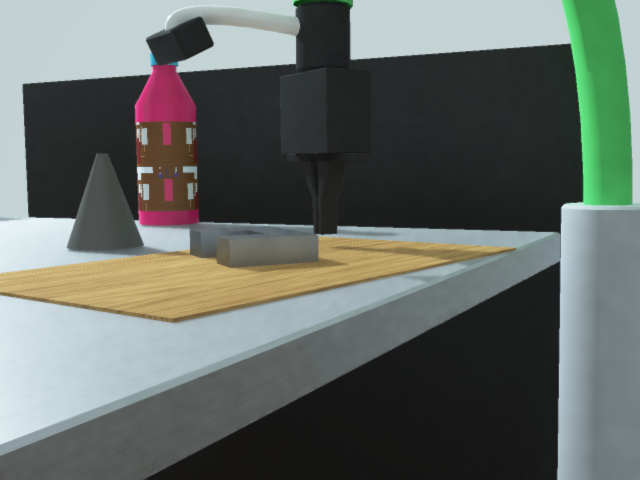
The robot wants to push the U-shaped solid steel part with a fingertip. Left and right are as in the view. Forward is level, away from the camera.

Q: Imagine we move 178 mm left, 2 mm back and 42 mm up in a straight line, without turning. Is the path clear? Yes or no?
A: Yes
